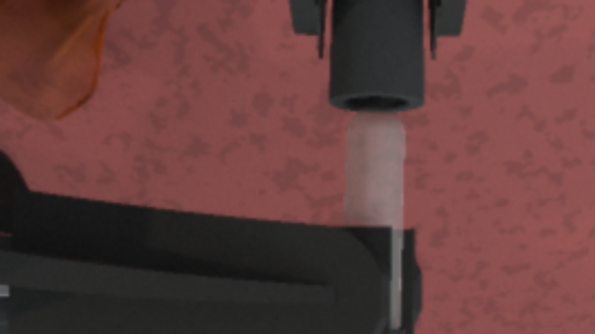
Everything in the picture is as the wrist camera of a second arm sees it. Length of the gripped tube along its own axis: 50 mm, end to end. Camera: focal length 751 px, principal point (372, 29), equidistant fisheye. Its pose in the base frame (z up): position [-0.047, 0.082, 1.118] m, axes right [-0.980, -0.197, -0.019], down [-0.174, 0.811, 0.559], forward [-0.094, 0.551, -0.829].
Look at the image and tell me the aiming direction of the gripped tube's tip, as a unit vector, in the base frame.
[0.11, -0.64, -0.76]
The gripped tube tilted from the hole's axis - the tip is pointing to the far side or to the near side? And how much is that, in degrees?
2° to the near side
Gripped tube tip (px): (376, 106)
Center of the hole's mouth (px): (376, 103)
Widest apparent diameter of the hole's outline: 62 px
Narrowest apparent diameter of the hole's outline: 13 px
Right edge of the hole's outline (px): (407, 103)
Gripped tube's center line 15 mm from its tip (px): (374, 188)
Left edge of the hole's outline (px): (345, 103)
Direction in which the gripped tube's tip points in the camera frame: [0.03, -0.96, 0.27]
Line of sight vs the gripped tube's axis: 80°
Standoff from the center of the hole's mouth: 0.2 mm
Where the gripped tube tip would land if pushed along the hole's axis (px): (376, 105)
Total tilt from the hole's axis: 2°
